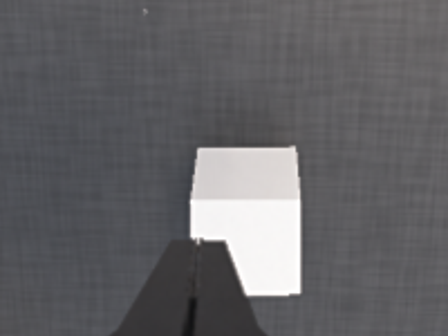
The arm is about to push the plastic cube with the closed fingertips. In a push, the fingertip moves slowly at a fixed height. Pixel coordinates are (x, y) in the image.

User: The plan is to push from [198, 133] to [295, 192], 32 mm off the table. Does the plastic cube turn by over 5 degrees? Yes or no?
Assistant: Yes
